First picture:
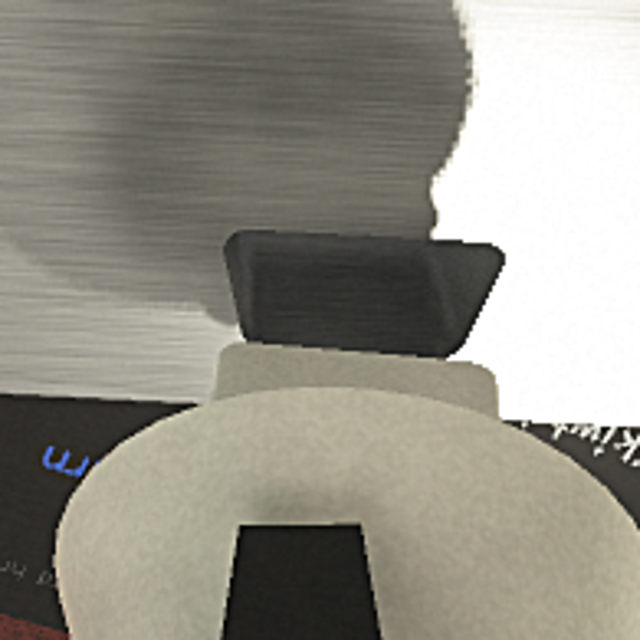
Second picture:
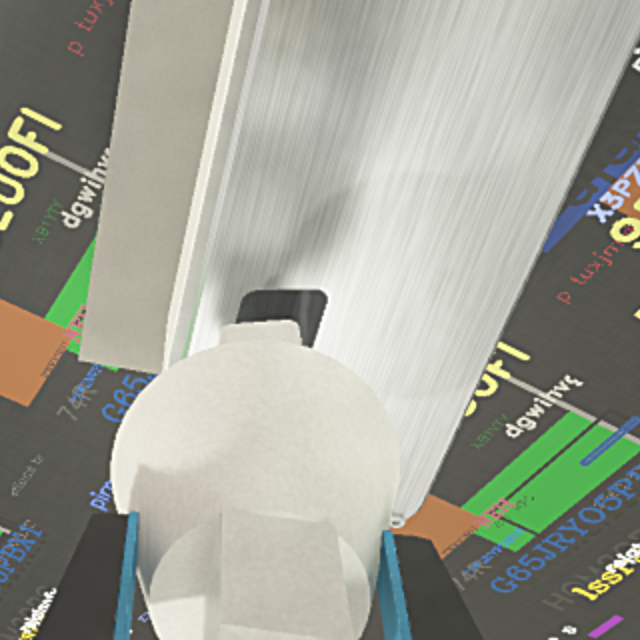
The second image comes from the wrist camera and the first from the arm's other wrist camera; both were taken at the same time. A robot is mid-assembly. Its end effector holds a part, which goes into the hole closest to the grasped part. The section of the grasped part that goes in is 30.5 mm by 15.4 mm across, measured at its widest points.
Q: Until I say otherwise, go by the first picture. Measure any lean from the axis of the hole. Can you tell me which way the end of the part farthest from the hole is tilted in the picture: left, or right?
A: Left
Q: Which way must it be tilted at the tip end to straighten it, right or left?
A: left
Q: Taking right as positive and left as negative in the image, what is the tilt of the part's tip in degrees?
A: 6°
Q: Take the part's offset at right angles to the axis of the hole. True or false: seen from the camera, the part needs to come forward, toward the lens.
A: True
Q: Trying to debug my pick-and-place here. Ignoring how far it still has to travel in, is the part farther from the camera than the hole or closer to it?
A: Farther
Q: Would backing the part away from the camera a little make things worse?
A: Yes
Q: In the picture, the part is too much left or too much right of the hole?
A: Too much left
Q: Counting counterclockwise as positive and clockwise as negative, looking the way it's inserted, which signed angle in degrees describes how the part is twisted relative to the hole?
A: 3°
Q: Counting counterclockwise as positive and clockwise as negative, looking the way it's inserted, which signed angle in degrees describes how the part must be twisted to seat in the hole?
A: -3°
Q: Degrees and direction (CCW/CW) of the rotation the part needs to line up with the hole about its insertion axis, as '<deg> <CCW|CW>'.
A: 3 CW
